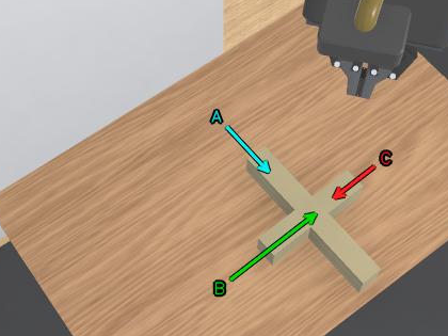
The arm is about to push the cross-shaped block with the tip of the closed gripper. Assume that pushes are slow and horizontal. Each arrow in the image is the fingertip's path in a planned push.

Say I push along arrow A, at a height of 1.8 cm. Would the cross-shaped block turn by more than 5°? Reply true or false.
false
